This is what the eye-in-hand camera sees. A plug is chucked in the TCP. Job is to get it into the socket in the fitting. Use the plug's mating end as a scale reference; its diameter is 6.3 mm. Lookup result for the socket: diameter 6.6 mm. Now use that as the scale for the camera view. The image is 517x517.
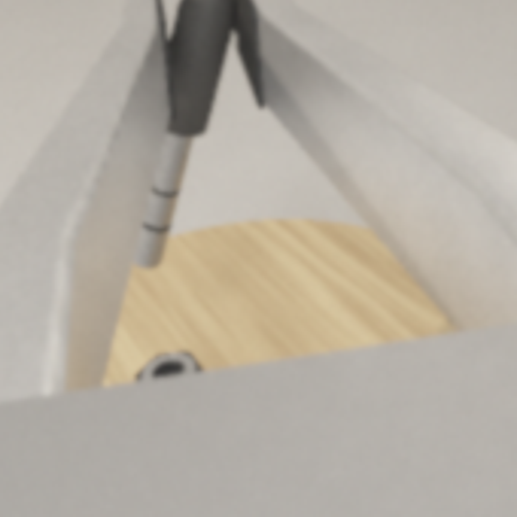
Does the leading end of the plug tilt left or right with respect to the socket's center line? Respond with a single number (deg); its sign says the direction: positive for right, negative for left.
-22
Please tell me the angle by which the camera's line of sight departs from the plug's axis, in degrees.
54 degrees
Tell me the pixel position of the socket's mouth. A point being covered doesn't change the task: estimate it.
(168, 371)
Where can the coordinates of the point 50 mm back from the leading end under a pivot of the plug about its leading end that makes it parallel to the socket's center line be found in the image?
(89, 9)
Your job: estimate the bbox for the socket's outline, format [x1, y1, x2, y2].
[151, 360, 185, 382]
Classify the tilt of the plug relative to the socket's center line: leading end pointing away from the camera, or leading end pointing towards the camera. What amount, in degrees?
away, 10 degrees
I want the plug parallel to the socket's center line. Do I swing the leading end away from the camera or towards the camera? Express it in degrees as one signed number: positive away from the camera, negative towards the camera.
-10
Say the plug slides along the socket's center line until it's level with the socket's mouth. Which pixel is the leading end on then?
(168, 370)
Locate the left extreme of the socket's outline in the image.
(152, 375)
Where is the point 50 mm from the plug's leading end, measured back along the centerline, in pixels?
(205, 20)
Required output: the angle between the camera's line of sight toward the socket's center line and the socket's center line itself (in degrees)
55 degrees
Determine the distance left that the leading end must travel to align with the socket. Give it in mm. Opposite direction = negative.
0
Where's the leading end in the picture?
(144, 262)
